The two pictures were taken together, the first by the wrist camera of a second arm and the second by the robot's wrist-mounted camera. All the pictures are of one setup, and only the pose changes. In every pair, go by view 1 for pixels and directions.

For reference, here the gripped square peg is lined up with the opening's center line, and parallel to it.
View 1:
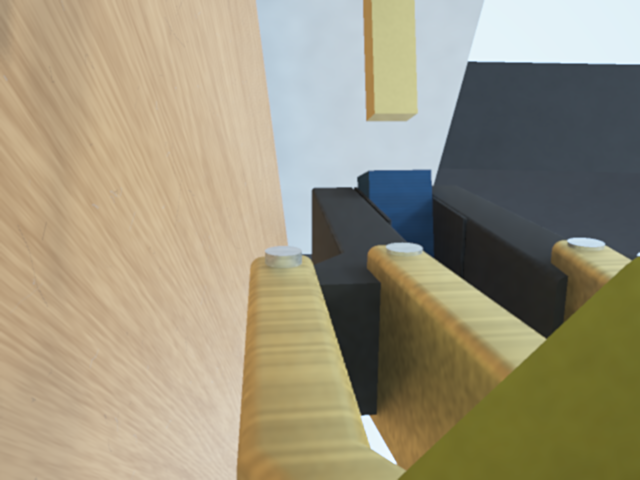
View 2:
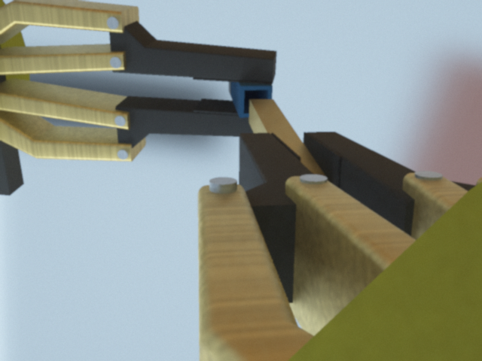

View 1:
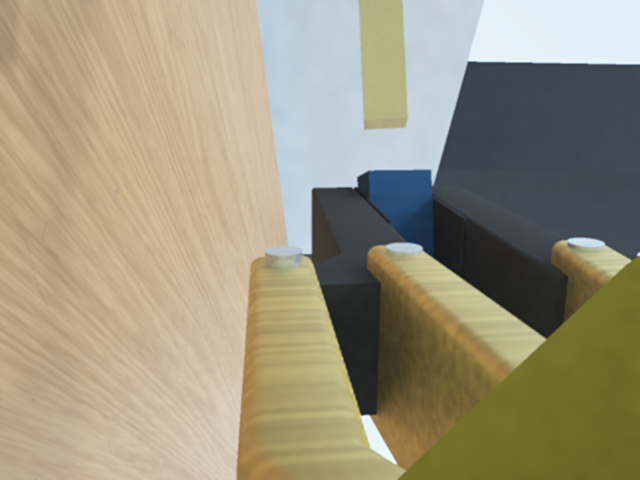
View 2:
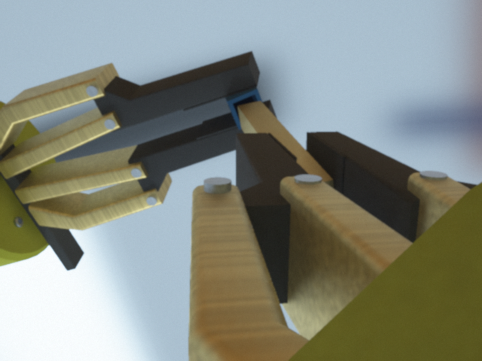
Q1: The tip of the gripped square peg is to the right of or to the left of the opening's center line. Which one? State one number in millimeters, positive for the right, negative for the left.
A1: -1

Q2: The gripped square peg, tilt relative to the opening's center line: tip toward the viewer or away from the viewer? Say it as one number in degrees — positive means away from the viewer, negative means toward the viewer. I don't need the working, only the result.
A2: -3

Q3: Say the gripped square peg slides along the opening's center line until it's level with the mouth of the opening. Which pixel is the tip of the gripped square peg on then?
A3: (386, 173)

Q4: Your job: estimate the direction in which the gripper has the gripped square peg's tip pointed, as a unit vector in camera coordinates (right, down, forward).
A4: [0.04, 1.00, -0.06]

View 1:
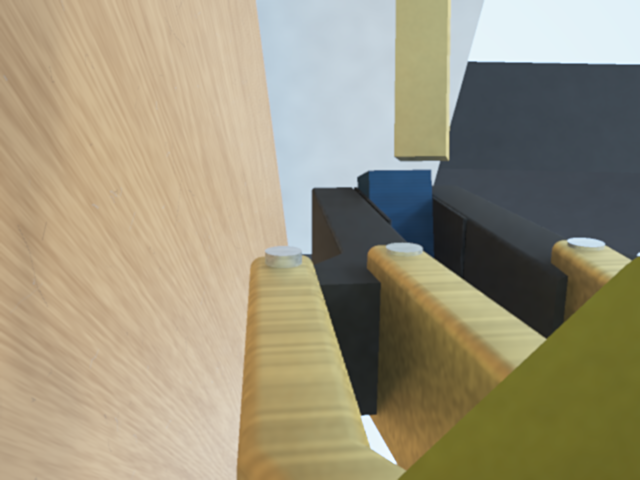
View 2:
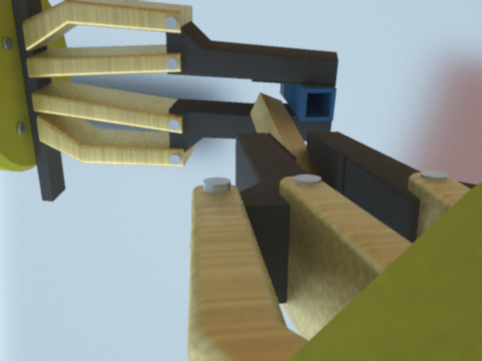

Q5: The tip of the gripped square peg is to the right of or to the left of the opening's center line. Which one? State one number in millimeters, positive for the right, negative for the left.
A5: +6

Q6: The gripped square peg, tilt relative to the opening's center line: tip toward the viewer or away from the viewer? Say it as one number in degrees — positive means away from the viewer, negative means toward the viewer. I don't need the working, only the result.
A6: +1

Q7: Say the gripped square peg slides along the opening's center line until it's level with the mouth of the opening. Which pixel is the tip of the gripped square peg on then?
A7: (422, 161)

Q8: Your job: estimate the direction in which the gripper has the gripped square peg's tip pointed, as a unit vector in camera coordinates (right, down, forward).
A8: [-0.01, 1.00, 0.02]

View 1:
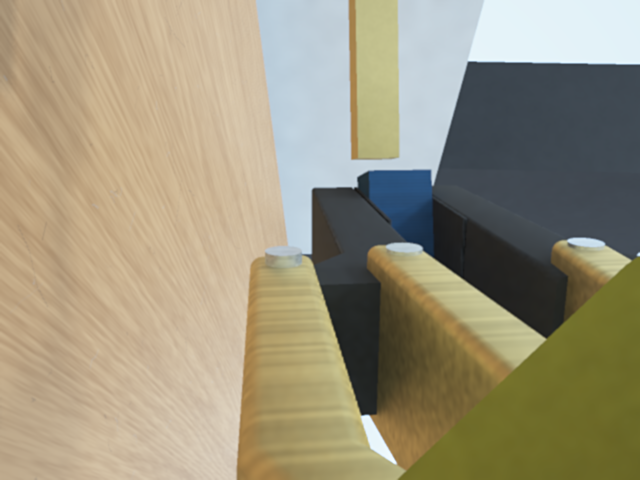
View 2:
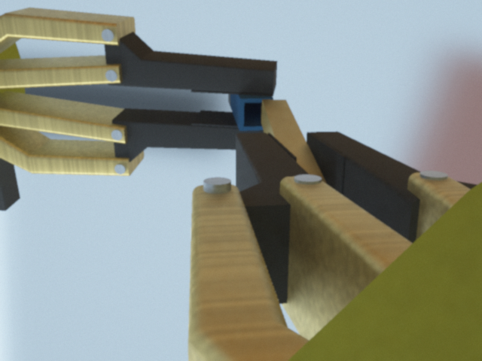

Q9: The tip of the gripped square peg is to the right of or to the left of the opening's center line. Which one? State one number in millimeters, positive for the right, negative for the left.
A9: -4

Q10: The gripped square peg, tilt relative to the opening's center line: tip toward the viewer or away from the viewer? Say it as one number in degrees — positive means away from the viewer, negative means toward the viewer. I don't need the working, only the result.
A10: +4

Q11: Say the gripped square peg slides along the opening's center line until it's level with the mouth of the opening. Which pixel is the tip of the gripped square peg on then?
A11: (375, 176)

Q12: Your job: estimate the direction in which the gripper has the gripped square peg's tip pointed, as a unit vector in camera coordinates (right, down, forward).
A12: [0.02, 1.00, 0.07]

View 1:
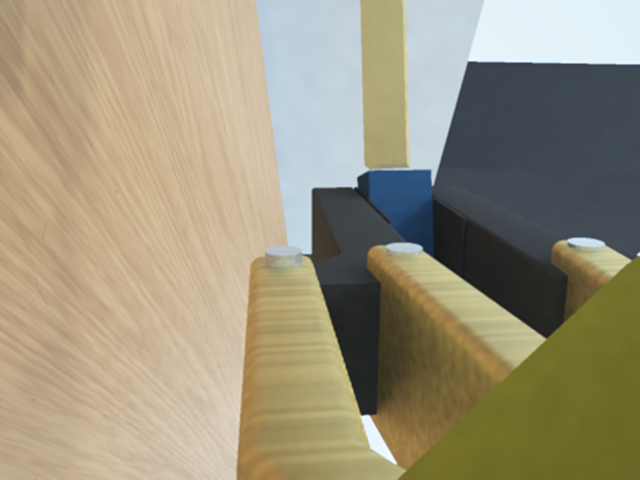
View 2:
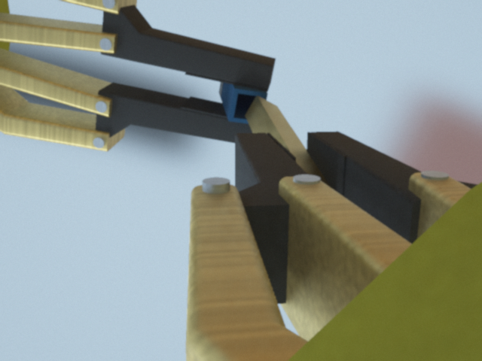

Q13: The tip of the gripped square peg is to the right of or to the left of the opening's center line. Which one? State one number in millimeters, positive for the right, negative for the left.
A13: -1

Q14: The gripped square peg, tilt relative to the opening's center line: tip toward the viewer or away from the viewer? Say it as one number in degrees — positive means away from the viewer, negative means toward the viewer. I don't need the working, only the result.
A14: 0

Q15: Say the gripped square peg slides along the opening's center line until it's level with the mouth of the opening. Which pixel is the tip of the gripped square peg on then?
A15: (388, 175)

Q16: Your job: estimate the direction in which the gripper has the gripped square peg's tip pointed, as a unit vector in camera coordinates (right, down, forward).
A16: [0.03, 1.00, -0.01]
